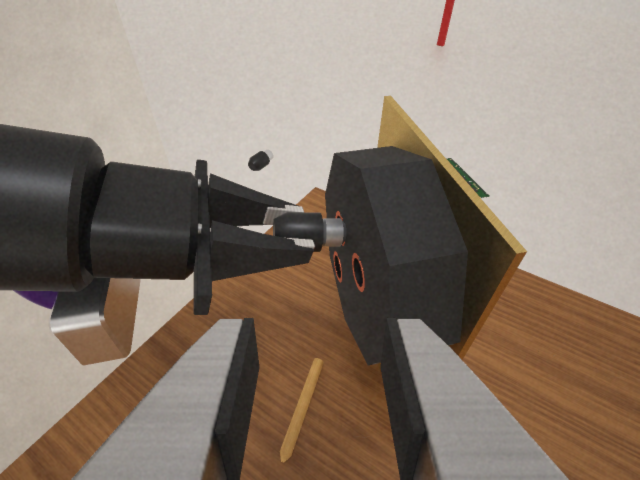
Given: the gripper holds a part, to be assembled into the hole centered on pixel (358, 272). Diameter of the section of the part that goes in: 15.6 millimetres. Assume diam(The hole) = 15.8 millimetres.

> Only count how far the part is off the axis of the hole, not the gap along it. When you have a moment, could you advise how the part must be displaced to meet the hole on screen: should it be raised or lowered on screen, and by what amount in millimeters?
Lowered, 22.8 mm
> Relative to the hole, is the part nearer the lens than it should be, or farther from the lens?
Farther
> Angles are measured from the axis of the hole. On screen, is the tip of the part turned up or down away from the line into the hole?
down
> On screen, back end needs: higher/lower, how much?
Lower, 9°
